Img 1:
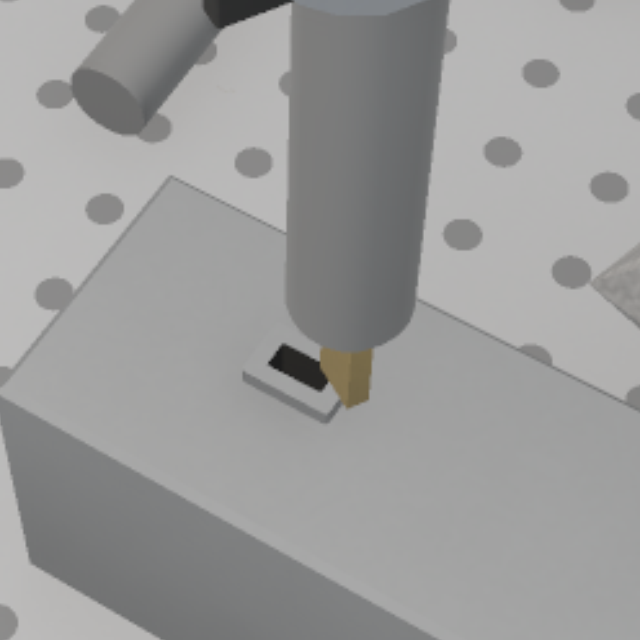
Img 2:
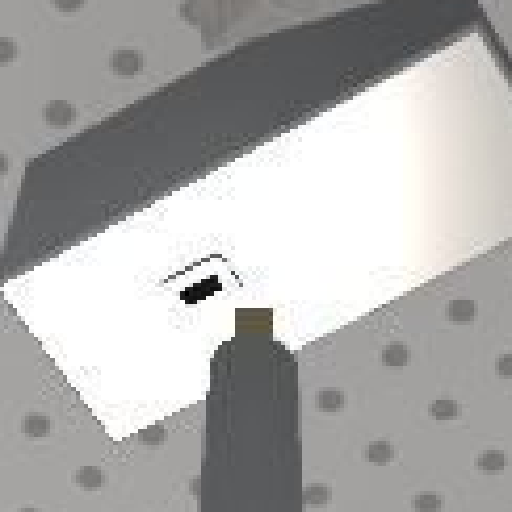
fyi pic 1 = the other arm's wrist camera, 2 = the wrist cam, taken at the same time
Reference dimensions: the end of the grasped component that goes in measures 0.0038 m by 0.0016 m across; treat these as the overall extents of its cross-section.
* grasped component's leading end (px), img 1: (344, 384)
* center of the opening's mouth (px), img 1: (301, 367)
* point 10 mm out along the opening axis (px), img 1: (304, 283)
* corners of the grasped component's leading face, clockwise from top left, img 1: (319, 367), (341, 358), (368, 401), (346, 410)
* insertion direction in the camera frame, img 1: [0.03, 0.51, 0.86]
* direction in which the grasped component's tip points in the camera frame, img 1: [0.03, 0.53, 0.85]
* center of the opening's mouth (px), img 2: (201, 290)
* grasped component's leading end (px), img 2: (253, 313)
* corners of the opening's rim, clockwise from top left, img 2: (176, 292), (214, 272), (226, 288), (188, 308)
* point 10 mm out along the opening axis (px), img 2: (199, 350)
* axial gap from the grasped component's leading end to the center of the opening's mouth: 4.7 mm
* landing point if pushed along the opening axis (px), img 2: (253, 286)
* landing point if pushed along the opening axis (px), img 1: (341, 421)
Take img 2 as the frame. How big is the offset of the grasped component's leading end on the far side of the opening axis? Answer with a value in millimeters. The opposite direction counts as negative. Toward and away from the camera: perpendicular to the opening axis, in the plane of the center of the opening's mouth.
-0.4
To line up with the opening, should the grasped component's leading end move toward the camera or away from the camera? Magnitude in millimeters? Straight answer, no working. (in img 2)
0.4 mm away
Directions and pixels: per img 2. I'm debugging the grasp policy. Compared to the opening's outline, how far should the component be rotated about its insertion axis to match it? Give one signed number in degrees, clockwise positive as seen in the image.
-31°
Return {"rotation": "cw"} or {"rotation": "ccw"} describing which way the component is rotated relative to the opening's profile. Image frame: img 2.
{"rotation": "cw"}
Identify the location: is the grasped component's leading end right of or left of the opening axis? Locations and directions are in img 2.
right
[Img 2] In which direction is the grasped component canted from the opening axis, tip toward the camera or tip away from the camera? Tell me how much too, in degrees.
1 deg away
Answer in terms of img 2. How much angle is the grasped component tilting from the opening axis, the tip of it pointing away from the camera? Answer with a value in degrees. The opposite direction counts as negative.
1
